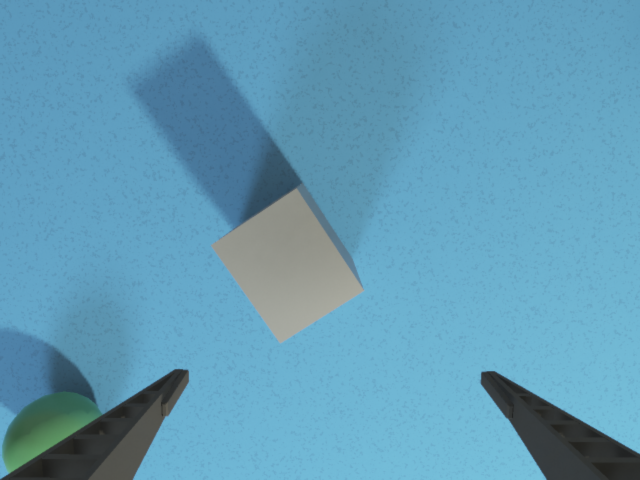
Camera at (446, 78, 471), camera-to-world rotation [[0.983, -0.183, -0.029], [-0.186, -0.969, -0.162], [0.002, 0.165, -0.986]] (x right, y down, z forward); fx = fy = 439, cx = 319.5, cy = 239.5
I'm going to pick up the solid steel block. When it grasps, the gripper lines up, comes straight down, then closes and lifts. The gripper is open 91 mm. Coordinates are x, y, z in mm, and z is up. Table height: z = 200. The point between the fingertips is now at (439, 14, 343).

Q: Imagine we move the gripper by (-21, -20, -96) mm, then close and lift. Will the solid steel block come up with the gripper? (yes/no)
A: no

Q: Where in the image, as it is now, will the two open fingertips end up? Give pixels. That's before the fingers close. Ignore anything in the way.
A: (213, 332) and (382, 333)

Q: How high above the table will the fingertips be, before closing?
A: 47 mm

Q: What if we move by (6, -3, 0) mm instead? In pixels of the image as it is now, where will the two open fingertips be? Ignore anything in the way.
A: (208, 380) and (499, 381)
